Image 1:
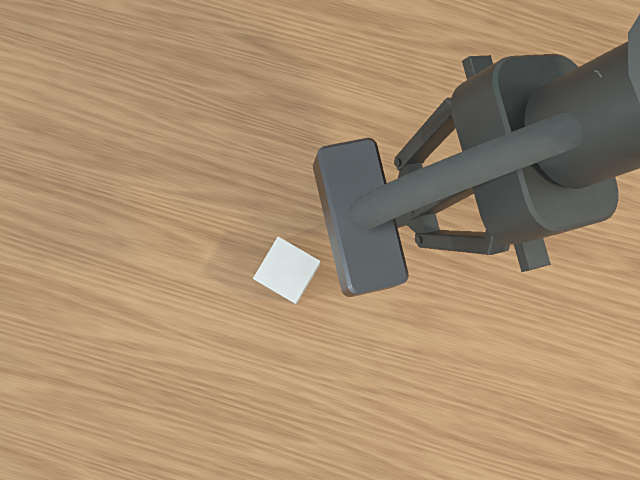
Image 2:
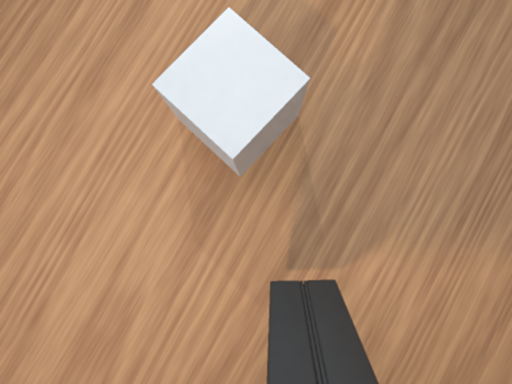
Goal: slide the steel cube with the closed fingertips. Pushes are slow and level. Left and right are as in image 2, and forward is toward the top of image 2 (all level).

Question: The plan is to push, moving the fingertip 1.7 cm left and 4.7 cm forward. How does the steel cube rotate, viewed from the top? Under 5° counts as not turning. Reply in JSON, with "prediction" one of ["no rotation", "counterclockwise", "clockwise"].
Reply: {"prediction": "clockwise"}

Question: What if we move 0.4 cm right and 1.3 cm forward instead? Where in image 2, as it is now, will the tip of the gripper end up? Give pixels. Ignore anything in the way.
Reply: (317, 244)

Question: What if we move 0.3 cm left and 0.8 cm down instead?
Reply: (288, 290)

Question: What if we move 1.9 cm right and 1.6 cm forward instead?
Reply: (371, 234)
